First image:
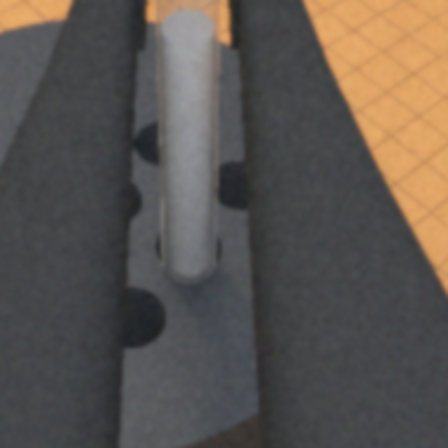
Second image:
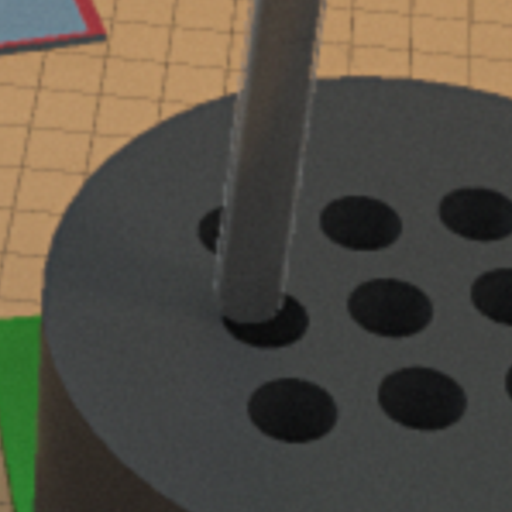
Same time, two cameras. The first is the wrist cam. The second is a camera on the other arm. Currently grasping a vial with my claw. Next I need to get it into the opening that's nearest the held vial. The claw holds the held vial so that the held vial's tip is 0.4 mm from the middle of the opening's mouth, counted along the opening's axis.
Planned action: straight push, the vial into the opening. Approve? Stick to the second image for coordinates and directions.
No. Swing the vial's rear end 3 degrees to the near side, pivoting on its lower end. Move the vial 2.5 mm right and 2.0 mm to the near side. Then push it straight in.
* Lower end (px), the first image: (189, 262)
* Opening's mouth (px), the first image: (188, 247)
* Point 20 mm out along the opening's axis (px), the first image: (195, 158)
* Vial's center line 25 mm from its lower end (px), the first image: (188, 151)
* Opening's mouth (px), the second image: (265, 318)
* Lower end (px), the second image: (246, 302)
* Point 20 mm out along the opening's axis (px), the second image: (279, 194)
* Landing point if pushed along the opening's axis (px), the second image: (246, 304)
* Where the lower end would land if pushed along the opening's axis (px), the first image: (189, 263)
